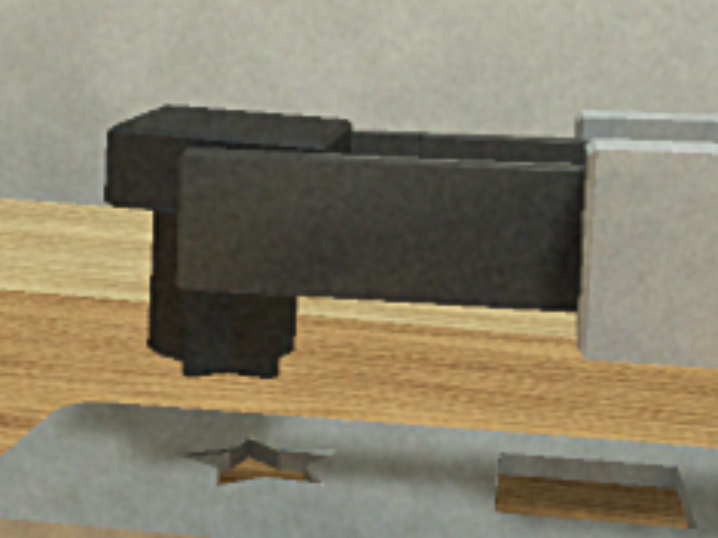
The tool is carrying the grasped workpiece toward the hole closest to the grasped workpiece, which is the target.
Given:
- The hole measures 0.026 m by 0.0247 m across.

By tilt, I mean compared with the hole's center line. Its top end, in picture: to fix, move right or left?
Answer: left

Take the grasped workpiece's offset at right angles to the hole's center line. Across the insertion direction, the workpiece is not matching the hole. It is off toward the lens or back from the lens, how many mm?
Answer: Back from the lens, 4 mm.

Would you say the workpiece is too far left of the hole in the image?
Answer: Yes

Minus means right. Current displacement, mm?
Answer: 6 mm

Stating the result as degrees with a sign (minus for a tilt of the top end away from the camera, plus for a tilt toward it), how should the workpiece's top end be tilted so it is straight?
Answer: -2°
